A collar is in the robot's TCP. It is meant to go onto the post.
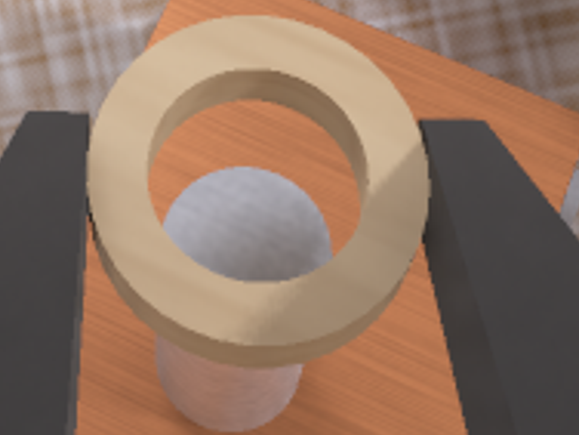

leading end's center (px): (252, 201)
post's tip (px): (245, 250)
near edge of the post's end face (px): (231, 335)
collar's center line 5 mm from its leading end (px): (256, 175)
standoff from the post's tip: 11.5 mm
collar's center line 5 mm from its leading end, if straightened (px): (256, 175)
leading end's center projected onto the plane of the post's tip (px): (243, 254)
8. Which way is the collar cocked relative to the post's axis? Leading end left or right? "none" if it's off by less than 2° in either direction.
none
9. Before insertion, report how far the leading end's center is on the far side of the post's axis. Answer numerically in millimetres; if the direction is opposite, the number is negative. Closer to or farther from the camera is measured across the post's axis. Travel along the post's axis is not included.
-0.4
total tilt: 0°
